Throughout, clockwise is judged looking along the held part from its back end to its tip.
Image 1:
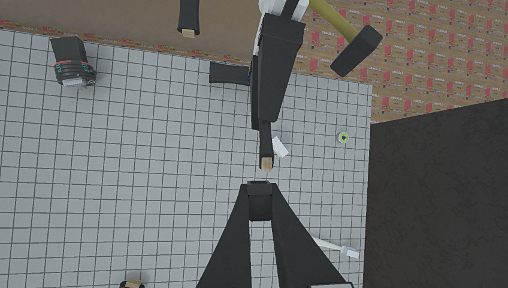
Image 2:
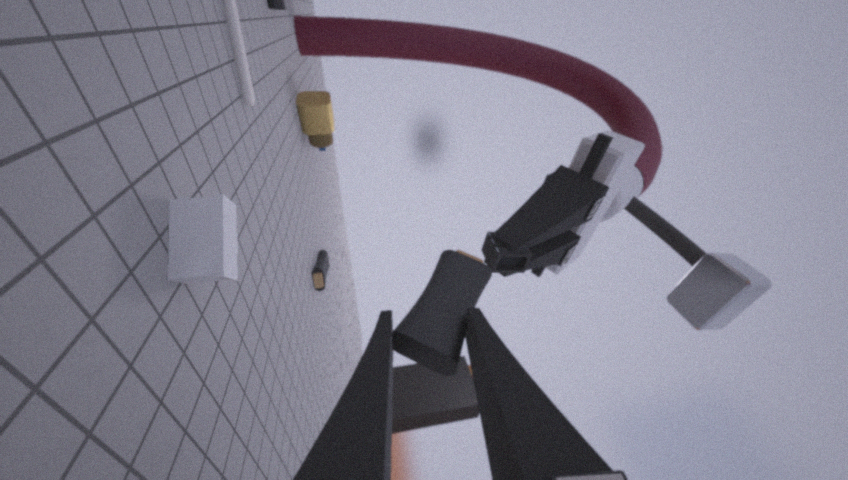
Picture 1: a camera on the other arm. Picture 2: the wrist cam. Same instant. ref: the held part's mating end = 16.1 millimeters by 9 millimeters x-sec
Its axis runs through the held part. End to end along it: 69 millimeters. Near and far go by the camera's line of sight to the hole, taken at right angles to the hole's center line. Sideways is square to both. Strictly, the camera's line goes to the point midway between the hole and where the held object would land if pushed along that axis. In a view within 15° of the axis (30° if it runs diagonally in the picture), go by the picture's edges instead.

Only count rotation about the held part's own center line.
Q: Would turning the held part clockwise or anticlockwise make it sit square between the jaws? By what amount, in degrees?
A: 13° anticlockwise
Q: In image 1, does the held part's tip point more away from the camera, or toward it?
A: Toward
